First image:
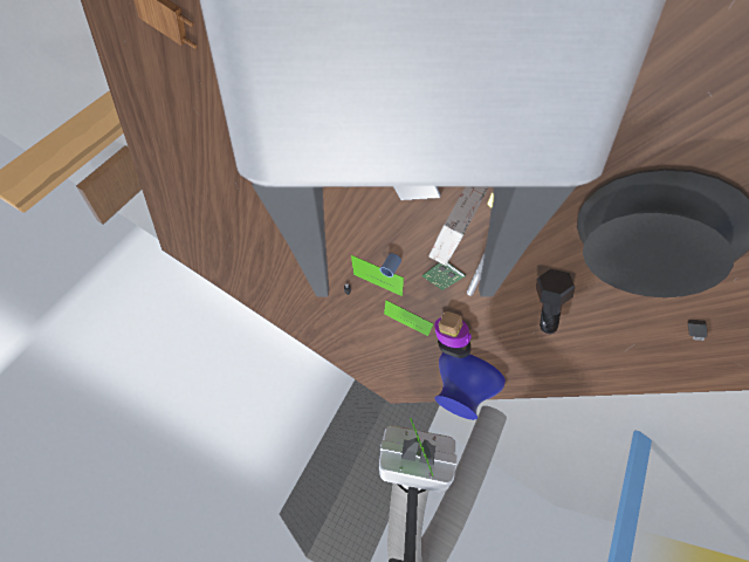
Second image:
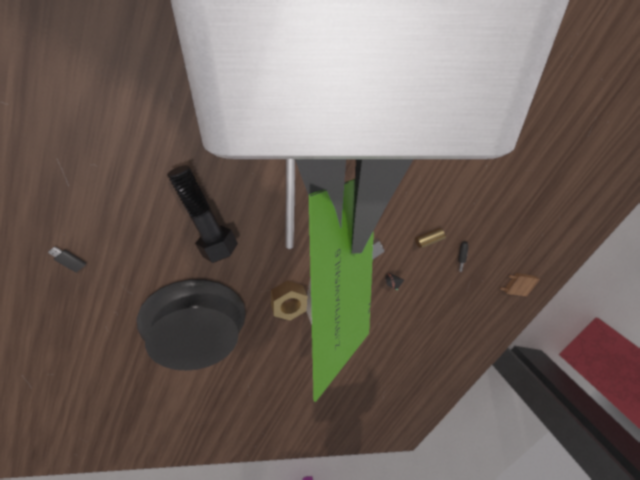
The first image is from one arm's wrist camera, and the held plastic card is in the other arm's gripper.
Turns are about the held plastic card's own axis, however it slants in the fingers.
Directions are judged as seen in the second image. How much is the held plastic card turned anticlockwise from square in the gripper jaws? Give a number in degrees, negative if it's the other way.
-31
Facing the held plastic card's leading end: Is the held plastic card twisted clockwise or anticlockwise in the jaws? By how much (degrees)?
anticlockwise, 31 degrees
